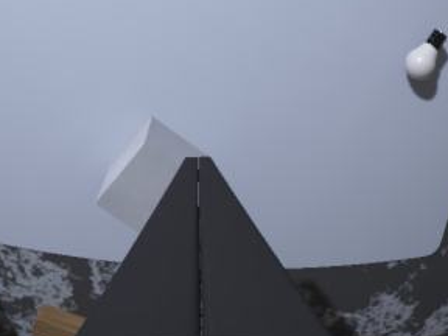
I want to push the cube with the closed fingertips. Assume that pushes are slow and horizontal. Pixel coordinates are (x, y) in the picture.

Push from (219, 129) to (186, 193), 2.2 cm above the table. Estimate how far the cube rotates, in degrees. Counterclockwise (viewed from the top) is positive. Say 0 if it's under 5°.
-49
